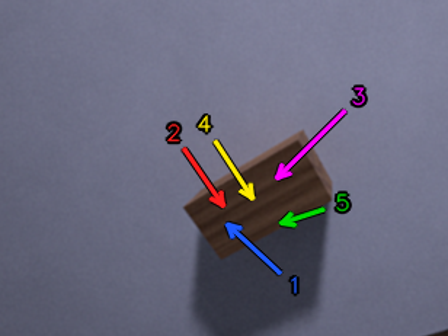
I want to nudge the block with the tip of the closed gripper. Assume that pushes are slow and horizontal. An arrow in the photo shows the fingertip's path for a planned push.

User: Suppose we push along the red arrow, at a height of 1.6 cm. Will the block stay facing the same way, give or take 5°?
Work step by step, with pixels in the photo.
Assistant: The push goes from [184, 149] to [222, 205].
In the photo, it goes mostly down.
The center of mass is at [262, 194].
The push's line passes left of the center of mass.
Pushing down, left of the center of mass, turns it counterclockwise.
Answer: No
